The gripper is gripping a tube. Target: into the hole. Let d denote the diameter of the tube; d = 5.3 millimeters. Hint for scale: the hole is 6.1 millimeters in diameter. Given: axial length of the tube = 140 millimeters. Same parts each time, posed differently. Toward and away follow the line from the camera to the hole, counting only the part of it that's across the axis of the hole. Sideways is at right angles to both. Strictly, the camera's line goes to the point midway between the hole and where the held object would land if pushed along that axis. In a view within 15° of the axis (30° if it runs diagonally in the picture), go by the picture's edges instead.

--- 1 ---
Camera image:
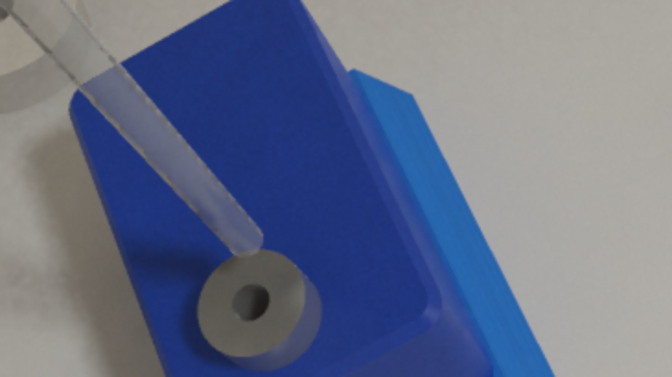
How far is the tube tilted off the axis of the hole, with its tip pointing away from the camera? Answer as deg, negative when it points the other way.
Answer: +4.4
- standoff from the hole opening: 8 mm

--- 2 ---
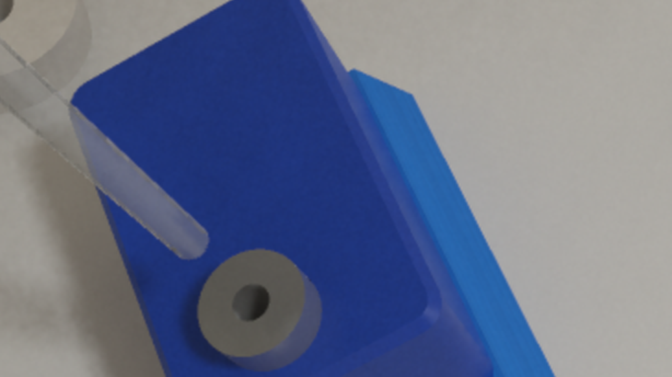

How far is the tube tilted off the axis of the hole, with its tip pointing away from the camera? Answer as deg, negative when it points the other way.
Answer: +1.1

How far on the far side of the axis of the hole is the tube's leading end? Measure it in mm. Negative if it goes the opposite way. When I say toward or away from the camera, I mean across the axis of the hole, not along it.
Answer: +3
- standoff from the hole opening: 15 mm

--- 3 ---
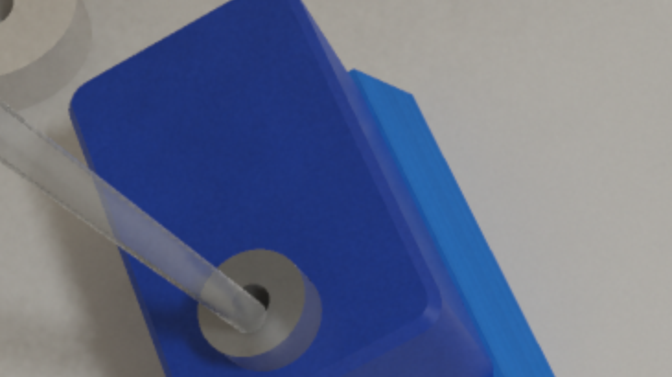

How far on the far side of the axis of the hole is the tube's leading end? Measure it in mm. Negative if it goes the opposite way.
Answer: -2
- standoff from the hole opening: 0 mm

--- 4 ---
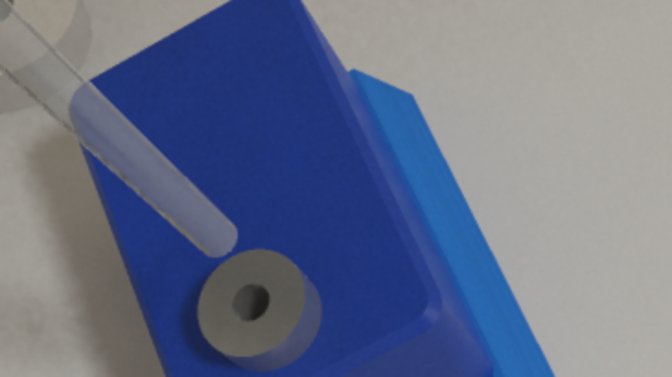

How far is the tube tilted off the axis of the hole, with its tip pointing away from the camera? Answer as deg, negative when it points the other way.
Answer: 0.0

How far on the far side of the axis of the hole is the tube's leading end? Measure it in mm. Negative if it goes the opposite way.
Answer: -7
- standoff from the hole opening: 26 mm

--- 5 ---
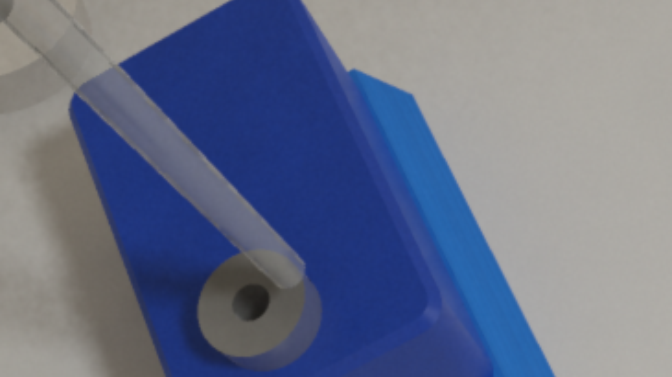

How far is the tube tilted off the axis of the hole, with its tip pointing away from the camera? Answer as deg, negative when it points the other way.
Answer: -1.2

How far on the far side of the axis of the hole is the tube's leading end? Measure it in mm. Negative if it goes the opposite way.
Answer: -6
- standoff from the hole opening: 7 mm

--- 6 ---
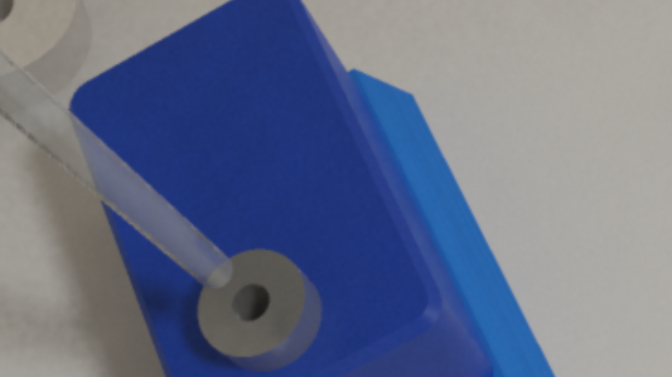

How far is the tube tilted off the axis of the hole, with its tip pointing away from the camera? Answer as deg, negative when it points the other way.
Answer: 0.0

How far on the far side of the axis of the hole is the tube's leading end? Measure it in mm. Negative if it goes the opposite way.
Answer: 0
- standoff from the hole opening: 11 mm

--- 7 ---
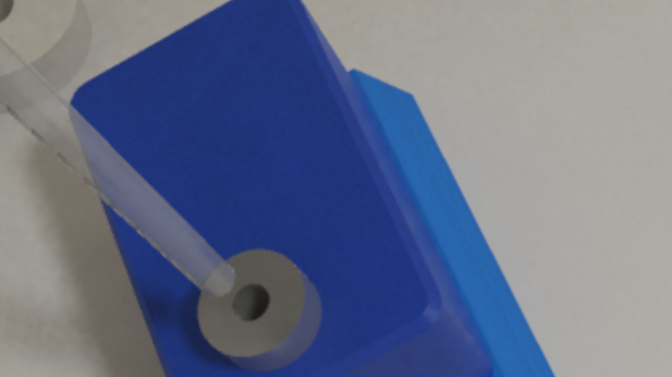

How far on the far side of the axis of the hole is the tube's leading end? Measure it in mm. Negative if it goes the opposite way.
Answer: -1
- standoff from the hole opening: 12 mm

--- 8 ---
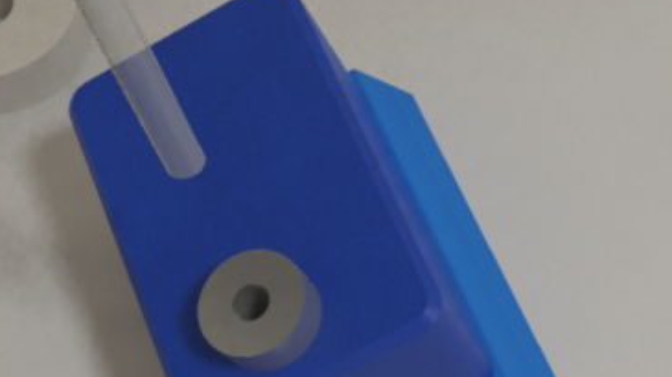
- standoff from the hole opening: 26 mm
